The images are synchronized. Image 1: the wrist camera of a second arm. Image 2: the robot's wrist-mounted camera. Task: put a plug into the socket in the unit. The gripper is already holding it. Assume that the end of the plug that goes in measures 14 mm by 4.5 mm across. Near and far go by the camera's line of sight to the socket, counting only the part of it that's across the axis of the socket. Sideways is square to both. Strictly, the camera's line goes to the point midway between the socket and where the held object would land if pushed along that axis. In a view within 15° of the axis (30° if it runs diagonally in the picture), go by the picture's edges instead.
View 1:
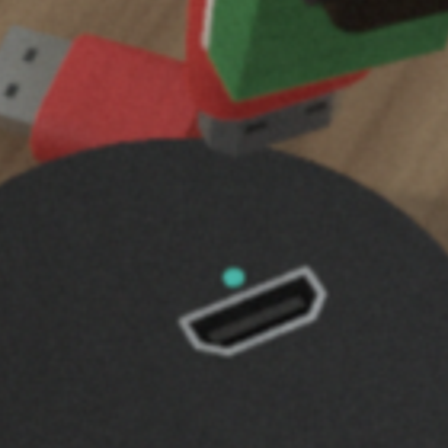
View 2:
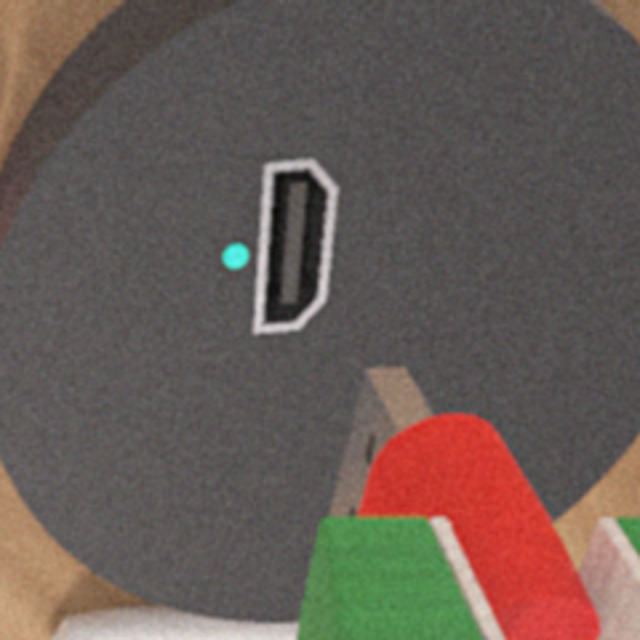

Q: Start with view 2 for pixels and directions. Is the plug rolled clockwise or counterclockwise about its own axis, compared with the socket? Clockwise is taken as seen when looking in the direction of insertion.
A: clockwise
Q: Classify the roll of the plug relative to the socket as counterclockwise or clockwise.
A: clockwise
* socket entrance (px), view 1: (257,315)
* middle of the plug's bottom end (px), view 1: (274,124)
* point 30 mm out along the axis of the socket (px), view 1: (271,138)
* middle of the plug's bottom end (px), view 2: (373,449)
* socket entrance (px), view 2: (295,249)
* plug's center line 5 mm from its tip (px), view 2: (394,490)
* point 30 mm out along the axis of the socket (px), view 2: (365,433)
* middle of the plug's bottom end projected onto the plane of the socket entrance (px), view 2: (297,248)
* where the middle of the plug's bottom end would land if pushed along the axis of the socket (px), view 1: (258,316)
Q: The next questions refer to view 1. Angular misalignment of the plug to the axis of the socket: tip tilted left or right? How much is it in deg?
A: left, 1 degree
